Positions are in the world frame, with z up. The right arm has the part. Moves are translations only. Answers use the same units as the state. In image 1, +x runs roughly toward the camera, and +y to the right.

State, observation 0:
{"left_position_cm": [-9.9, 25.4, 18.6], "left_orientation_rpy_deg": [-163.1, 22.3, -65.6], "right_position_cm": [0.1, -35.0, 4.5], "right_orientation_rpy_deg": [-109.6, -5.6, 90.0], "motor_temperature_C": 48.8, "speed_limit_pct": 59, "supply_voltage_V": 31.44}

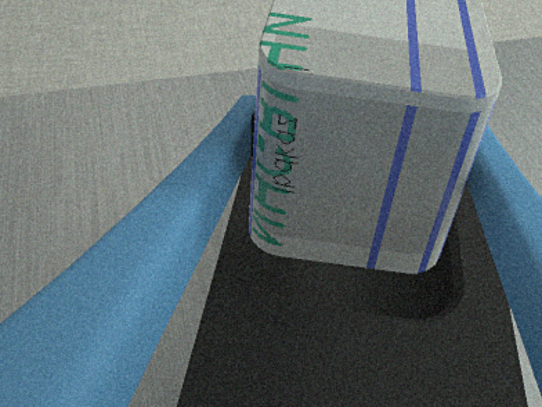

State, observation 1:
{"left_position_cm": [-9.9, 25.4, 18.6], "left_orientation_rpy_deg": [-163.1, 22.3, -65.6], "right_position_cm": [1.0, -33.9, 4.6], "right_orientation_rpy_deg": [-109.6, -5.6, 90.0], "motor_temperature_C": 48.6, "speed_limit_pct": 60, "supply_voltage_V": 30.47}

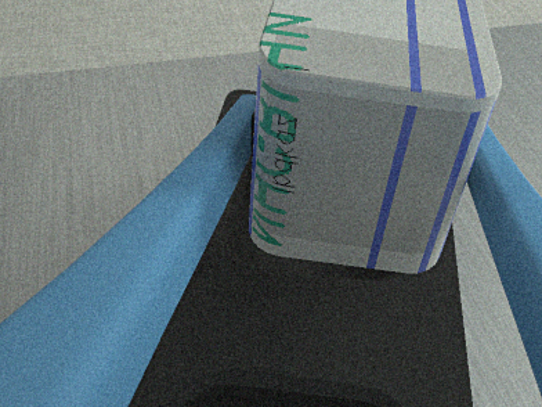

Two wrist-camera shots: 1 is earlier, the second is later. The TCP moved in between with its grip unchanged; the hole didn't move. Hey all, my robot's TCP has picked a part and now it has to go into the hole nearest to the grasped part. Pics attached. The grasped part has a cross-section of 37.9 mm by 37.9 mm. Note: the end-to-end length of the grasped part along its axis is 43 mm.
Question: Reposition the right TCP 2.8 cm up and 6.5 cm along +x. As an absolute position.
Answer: [7.5, -33.9, 7.4]

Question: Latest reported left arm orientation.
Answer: [-163.1, 22.3, -65.6]
